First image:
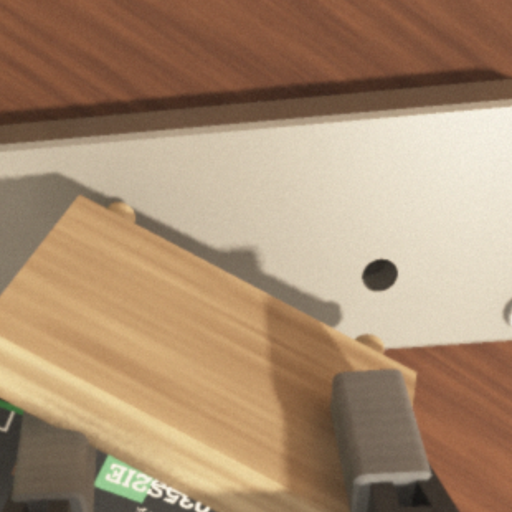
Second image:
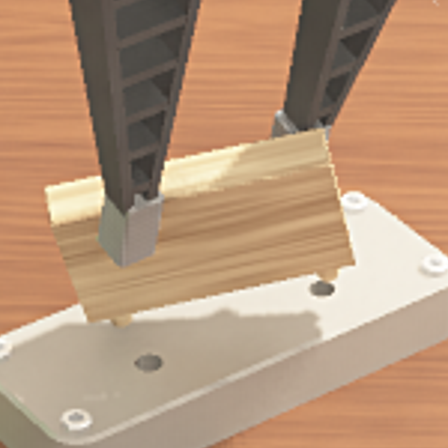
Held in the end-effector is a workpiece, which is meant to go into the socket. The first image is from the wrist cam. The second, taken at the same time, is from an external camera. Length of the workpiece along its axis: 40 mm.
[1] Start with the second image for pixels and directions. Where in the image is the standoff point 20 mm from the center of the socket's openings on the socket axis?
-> (234, 243)
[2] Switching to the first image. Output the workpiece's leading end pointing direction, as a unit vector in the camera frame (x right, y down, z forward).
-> [0.32, -0.60, 0.73]
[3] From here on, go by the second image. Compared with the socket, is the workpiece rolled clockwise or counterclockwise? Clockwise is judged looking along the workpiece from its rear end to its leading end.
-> Clockwise
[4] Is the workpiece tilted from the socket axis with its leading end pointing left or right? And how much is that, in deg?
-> Right, 9 degrees
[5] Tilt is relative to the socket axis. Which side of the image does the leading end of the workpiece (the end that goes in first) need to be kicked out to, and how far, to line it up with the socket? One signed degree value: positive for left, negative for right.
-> 9°
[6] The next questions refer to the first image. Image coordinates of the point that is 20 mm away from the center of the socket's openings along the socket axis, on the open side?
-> (257, 342)
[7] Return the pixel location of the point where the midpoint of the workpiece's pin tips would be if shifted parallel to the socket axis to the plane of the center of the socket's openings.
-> (242, 266)
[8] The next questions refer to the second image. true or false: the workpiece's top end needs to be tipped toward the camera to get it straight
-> false
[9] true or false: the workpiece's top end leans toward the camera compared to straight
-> true
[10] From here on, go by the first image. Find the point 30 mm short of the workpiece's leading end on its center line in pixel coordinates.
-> (192, 406)
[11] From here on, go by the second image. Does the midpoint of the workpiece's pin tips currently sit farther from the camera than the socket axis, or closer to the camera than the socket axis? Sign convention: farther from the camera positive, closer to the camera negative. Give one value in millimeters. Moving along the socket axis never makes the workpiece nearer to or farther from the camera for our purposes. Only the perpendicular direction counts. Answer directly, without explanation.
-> 2.6
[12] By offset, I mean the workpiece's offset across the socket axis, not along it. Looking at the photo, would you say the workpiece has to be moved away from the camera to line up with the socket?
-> No
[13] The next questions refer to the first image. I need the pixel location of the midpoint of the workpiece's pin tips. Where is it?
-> (245, 279)
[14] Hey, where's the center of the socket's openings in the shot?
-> (244, 285)
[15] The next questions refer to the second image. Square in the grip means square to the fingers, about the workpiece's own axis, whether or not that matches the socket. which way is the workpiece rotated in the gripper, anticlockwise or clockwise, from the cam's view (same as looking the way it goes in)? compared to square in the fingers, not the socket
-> clockwise
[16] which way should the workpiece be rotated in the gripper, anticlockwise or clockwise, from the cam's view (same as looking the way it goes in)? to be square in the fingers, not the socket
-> anticlockwise
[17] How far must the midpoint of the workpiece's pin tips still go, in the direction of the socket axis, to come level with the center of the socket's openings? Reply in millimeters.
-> 5.2 mm
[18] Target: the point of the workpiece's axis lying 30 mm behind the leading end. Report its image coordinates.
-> (197, 206)
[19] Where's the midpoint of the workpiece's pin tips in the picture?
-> (225, 296)
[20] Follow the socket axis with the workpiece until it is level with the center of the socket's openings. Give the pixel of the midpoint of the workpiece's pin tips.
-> (226, 317)
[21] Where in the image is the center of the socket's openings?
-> (236, 325)
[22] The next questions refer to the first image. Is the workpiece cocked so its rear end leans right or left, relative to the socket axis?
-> Left
